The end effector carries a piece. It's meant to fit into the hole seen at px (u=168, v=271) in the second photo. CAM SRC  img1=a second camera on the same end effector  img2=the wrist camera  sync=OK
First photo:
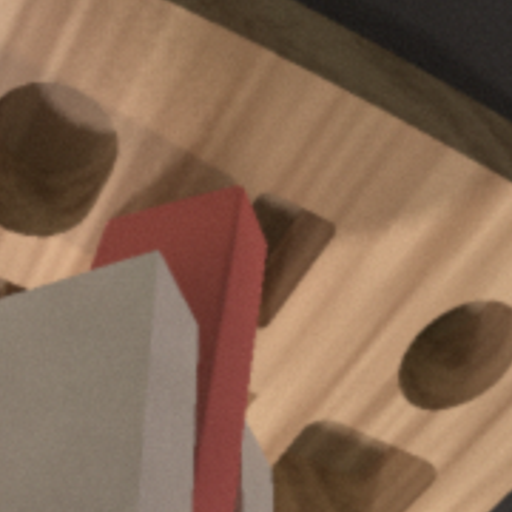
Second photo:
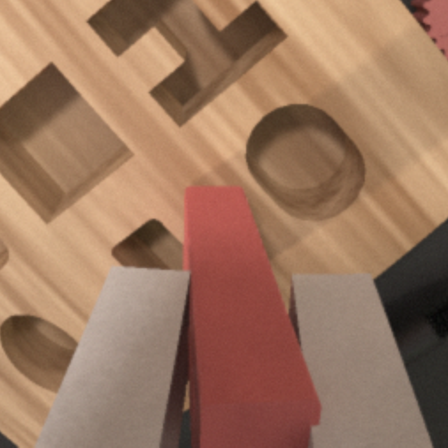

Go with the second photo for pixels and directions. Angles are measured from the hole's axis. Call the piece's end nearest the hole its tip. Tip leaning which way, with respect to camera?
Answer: Away from the camera.
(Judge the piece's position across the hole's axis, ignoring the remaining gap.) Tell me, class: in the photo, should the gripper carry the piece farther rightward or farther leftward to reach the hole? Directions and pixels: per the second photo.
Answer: It should carry it farther leftward.
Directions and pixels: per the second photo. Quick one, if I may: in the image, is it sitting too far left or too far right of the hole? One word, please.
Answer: right
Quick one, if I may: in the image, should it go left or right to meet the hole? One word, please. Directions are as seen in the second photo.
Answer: left
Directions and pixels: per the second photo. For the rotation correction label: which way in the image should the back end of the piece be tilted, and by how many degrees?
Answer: Left, 3°
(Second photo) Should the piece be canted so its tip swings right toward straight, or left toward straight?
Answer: Right
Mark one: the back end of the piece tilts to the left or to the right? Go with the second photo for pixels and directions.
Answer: right
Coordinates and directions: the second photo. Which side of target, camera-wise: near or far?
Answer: Near.
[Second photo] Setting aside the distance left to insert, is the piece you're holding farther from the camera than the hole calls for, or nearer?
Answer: Nearer
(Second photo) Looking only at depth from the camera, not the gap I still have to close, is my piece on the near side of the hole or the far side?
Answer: It's on the near side.
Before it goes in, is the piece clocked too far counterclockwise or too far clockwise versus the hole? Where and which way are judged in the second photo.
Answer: clockwise
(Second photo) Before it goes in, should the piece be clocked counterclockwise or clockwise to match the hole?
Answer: counterclockwise
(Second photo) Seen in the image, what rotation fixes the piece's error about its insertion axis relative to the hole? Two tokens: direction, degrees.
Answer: anticlockwise 42
